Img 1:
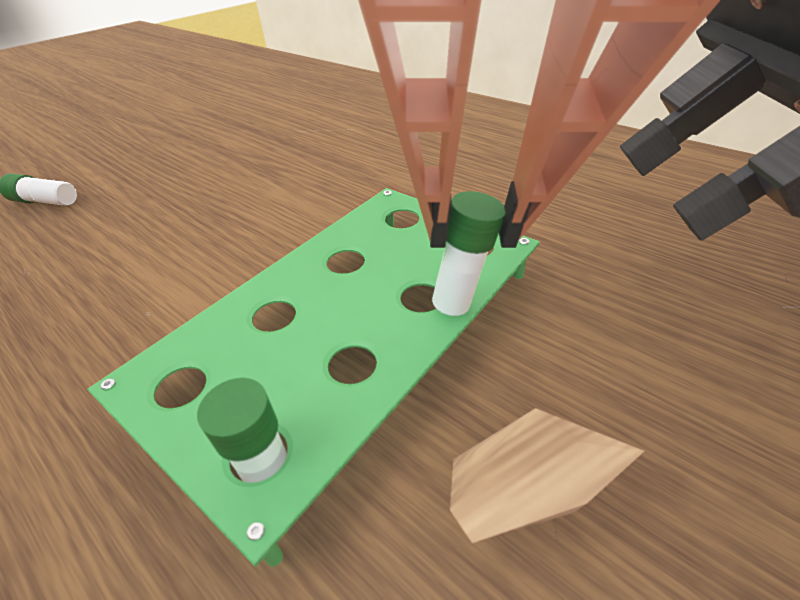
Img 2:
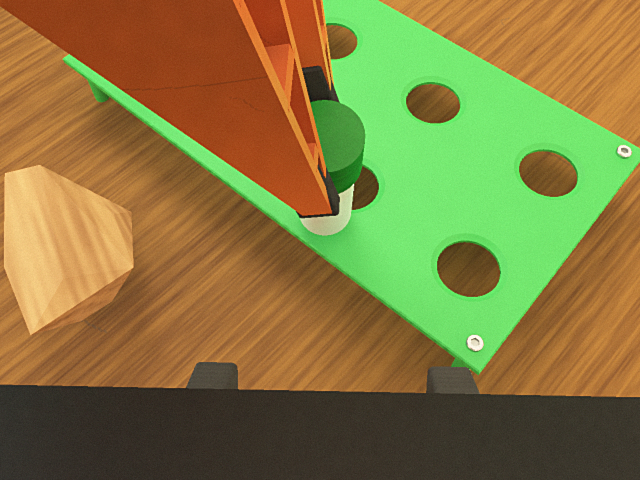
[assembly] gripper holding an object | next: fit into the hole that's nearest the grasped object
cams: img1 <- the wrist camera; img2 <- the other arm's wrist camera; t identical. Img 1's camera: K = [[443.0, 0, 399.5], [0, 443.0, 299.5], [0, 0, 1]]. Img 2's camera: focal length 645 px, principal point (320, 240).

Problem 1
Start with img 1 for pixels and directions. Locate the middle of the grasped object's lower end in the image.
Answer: (450, 303)
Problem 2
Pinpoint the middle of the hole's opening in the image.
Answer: (421, 295)
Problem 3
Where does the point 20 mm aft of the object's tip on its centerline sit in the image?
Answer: (461, 264)
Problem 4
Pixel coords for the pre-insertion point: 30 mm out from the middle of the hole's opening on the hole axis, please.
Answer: (420, 235)
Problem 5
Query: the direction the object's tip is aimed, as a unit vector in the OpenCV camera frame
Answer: [-0.13, 0.72, 0.68]
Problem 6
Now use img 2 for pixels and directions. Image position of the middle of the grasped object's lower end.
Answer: (324, 212)
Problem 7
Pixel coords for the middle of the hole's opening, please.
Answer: (349, 183)
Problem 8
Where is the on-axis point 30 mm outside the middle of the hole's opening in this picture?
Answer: (354, 117)
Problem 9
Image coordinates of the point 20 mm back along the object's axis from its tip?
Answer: (324, 183)
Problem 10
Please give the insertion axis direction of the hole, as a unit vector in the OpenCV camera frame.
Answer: [0.00, 0.50, 0.87]
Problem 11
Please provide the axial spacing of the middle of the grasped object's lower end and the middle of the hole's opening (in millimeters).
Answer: 1
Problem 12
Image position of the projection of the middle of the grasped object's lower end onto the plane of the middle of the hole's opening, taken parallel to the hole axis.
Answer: (324, 214)
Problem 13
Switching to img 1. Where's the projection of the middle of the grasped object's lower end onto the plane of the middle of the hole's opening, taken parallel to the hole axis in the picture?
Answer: (450, 306)
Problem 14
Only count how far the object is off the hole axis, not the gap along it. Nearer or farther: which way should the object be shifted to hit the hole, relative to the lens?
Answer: Farther
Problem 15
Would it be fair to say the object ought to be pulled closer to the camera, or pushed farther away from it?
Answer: pushed
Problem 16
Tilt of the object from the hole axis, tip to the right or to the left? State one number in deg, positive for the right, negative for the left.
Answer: -10
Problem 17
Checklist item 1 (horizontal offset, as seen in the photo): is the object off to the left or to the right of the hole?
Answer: Right
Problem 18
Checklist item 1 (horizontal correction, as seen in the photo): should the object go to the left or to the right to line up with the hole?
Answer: Left
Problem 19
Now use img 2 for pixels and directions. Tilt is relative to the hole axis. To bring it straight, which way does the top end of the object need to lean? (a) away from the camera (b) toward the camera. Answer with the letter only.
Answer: a
